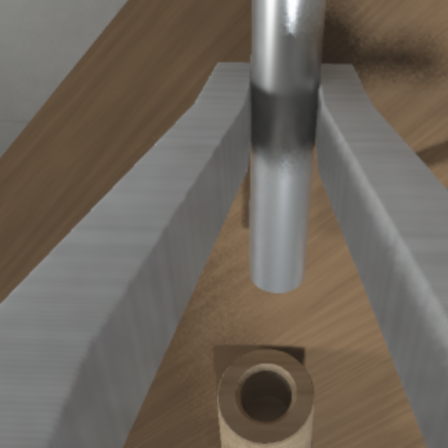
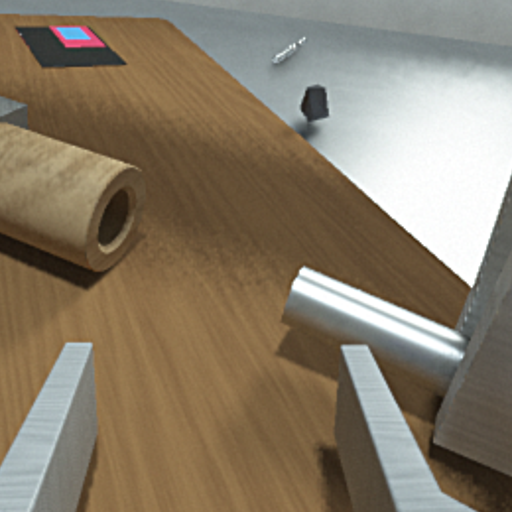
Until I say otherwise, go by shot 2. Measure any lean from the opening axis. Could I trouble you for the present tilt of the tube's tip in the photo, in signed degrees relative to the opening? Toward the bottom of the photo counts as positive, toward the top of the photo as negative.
-3°
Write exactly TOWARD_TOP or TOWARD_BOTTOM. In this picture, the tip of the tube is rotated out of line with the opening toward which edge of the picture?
TOWARD_TOP
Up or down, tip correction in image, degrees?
Down 3°
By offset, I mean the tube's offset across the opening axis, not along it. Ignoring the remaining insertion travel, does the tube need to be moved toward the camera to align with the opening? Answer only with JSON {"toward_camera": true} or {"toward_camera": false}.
{"toward_camera": false}
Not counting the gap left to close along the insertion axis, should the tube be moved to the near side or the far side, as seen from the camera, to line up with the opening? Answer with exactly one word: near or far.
far
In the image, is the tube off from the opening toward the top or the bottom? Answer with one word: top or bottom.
bottom
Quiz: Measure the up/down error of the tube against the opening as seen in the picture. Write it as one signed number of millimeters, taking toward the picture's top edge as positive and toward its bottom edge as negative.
-2.7 mm
